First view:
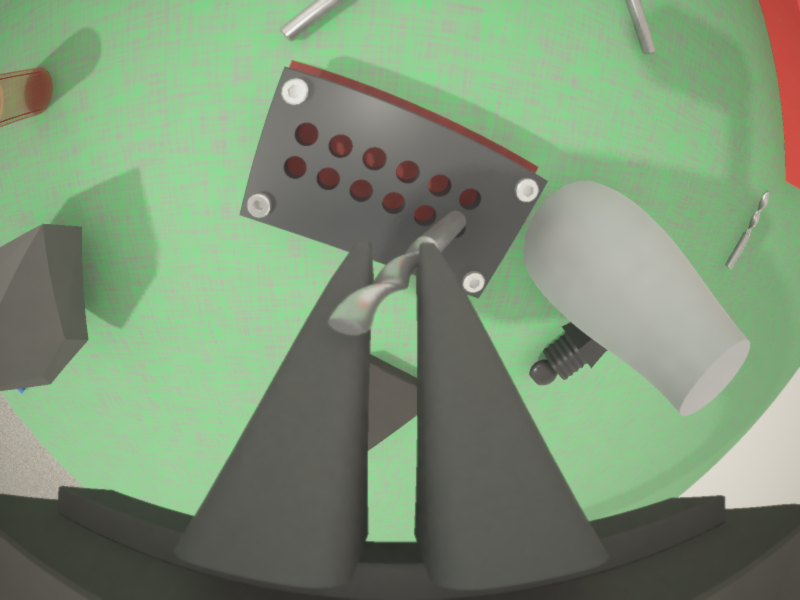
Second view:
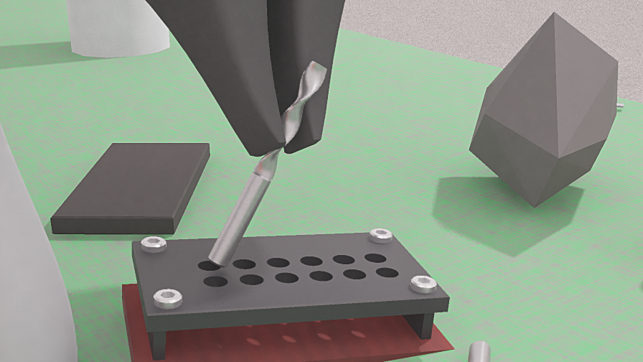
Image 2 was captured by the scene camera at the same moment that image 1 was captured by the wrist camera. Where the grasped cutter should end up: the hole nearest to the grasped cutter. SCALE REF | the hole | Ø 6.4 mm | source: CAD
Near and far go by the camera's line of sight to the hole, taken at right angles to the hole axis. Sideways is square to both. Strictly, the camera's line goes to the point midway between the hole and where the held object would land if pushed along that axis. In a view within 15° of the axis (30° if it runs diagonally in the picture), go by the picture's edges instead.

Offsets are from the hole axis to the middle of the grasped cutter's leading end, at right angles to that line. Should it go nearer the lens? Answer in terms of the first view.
No

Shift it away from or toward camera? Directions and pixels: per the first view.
Away

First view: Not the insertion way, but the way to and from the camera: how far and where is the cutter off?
2.8 mm too close to the camera

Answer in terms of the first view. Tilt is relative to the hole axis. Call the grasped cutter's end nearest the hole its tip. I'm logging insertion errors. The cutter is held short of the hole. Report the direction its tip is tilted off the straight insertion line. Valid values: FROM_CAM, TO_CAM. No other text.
FROM_CAM

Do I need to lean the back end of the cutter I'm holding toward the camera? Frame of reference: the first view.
No.

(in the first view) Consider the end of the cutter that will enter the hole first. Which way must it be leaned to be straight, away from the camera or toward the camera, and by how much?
Toward the camera, 18°

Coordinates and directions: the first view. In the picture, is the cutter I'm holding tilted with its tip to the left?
No

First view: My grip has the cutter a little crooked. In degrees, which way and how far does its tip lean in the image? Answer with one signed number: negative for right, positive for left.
-20°

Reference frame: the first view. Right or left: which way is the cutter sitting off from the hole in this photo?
right

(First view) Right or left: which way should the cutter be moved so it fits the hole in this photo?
left
